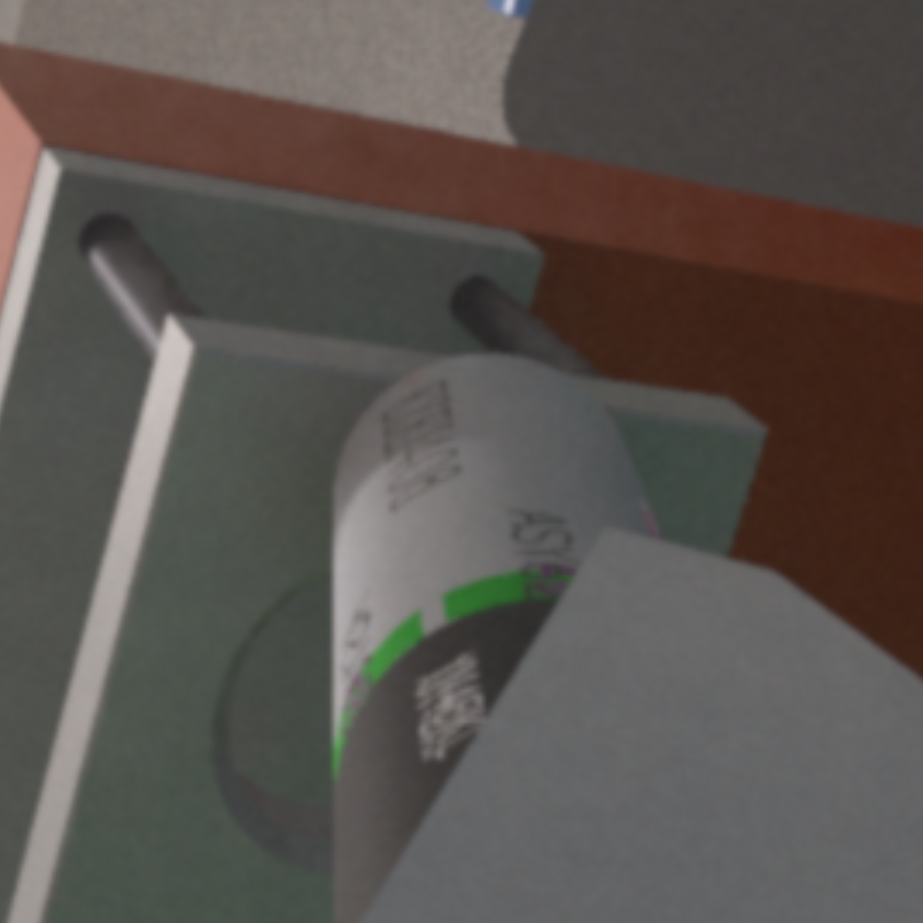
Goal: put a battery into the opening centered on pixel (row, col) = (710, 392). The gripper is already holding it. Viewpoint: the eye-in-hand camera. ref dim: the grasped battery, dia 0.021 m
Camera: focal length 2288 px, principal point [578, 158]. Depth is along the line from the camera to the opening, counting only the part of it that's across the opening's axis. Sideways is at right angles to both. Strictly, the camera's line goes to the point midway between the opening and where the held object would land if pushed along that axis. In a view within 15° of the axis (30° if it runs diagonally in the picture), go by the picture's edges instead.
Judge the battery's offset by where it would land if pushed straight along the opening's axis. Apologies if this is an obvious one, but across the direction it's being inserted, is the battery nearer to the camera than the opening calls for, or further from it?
nearer
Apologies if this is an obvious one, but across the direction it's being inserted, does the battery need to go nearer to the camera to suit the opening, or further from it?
further
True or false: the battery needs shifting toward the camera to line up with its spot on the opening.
False
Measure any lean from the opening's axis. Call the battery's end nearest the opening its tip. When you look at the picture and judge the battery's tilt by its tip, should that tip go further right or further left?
The tip should go further left.
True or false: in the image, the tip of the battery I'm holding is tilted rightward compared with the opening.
True
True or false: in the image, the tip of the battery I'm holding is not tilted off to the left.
True
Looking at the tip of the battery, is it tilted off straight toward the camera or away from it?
Away
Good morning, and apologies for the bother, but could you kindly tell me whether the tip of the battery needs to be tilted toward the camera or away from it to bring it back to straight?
Toward
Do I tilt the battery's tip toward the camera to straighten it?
Yes.
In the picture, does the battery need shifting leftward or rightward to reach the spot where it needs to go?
It needs shifting leftward.
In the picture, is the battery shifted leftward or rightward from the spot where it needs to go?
It's shifted rightward.
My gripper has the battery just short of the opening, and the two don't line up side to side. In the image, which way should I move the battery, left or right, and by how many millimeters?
Left, 14.4 mm
